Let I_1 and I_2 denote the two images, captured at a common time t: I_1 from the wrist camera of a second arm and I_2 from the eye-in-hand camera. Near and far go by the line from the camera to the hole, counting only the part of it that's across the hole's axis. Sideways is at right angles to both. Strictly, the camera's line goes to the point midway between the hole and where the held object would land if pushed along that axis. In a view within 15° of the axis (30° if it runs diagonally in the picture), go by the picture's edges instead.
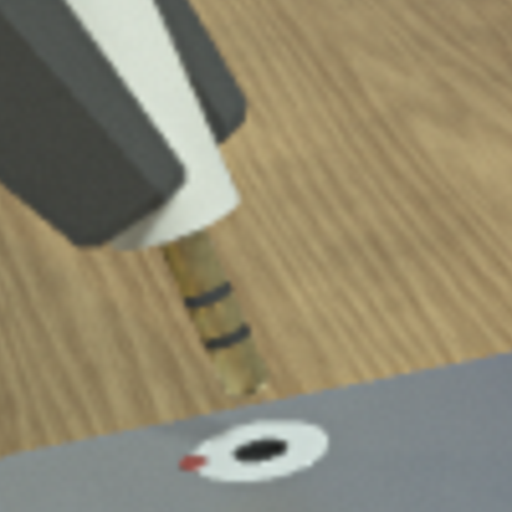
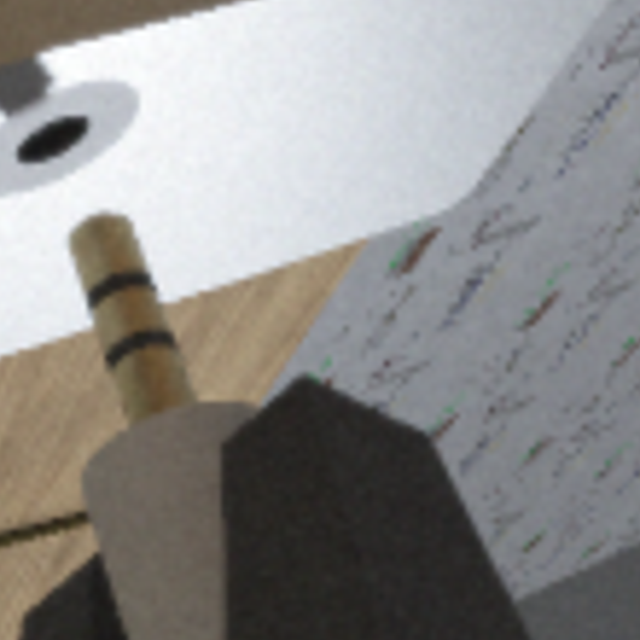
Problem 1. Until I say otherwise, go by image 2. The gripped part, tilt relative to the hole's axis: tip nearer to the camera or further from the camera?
further
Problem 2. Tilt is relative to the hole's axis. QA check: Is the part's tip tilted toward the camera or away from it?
The tip is tilted 13° away from the camera.
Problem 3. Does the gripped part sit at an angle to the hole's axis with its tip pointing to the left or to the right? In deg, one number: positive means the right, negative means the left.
7
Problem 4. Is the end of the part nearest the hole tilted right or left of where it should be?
right
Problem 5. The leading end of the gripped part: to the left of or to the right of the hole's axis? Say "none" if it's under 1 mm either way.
none
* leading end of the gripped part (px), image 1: (250, 389)
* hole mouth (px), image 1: (260, 451)
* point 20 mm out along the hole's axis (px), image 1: (217, 207)
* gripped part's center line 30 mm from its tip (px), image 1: (84, 18)
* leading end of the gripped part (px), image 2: (96, 226)
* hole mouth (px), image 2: (52, 139)
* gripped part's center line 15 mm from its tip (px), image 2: (185, 477)
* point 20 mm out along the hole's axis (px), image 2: (231, 475)
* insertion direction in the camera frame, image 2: [-0.41, -0.80, 0.43]
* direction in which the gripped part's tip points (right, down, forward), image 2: [-0.24, -0.76, 0.61]
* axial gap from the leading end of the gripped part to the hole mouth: 5.3 mm
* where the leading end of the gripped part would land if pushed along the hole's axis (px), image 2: (51, 141)
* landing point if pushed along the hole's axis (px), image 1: (261, 452)
